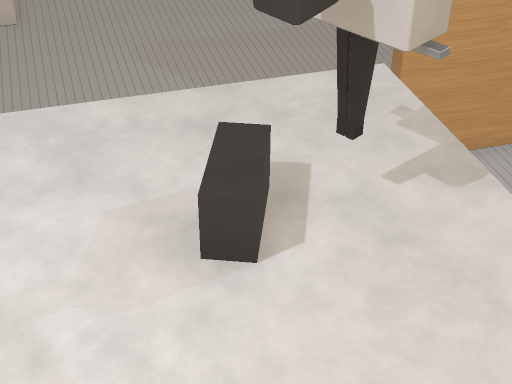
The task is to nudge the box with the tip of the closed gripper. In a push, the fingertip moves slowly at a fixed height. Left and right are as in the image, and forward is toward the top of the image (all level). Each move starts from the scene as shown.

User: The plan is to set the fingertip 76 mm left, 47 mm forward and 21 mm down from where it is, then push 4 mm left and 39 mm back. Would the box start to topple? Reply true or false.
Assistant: false

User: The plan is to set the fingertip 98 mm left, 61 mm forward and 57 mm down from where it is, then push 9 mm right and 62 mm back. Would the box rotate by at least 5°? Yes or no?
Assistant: No

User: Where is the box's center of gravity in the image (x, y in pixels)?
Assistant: (237, 189)

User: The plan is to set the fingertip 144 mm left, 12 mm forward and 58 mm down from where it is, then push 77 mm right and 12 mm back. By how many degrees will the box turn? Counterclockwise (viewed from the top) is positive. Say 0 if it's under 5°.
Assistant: -44

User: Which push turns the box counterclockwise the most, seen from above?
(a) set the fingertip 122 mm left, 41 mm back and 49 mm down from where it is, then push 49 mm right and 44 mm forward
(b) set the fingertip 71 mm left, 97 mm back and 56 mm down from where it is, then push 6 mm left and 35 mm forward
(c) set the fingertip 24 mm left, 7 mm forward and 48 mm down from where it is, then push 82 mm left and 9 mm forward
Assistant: (c)

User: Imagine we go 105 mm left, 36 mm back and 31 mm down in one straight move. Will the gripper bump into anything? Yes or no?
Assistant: Yes
